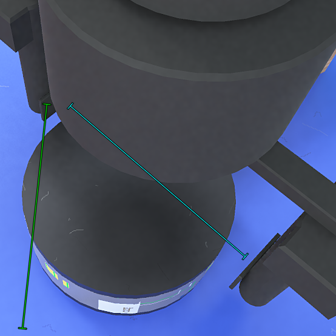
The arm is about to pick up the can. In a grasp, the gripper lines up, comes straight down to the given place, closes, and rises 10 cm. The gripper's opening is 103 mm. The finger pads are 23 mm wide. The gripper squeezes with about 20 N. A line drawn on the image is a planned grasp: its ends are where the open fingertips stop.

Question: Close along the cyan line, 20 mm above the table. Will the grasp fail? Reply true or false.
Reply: false
